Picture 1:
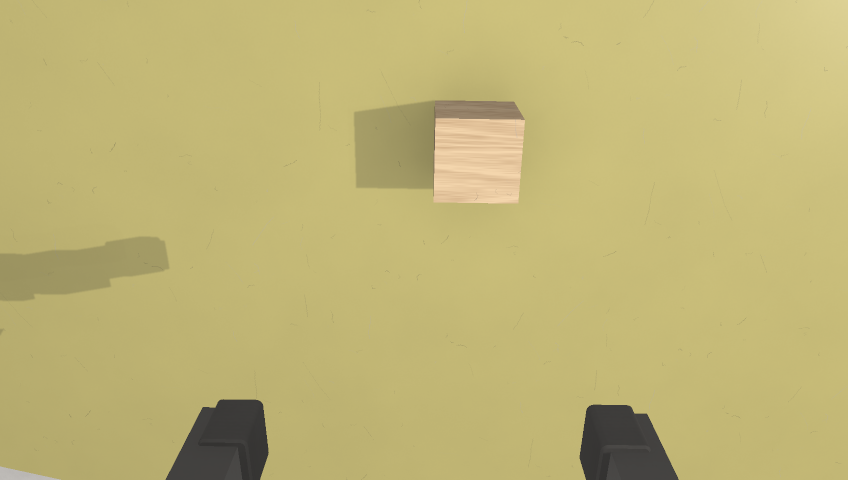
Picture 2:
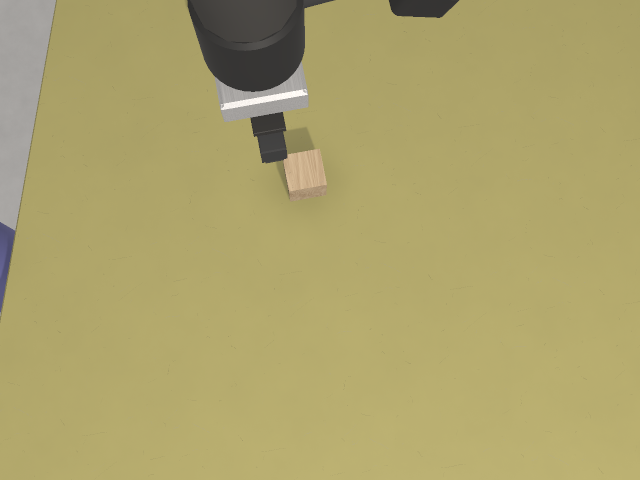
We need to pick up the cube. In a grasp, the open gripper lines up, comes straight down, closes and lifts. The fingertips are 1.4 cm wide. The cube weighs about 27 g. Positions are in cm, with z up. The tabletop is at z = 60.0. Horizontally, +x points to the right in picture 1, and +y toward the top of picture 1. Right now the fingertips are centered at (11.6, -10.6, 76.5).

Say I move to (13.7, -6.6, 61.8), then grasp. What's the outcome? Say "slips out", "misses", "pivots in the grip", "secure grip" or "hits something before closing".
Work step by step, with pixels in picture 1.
Open fingertips: (388, 118) and (564, 121)
Their height above the table: 1.8 cm
Way in: clear.
The fingers overlap it by 1.8 cm from their tips.
Width at the pads: 3.5 cm
Once gripped, the pads press on it head-on.
Weight: about 27 g
Center of mass: (475, 150), 1.5 cm horizontally from the middle of where it's gripped
The pads can hold that.
Answer: secure grip

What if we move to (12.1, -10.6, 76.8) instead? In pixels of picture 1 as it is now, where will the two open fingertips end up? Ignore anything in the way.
(287, 437) and (609, 441)
